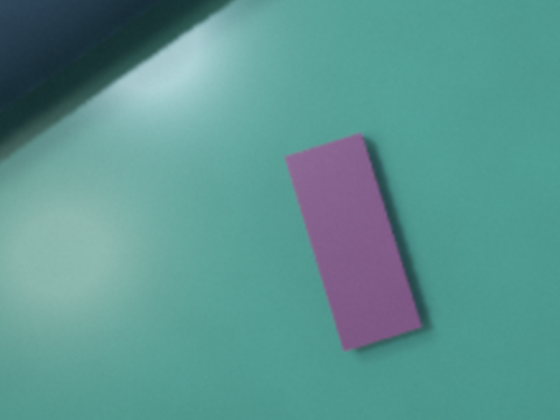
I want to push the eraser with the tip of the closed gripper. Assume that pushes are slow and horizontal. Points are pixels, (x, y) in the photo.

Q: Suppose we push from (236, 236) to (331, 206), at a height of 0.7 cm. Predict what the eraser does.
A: It slides, and turns clockwise by about 30° (seen from above).
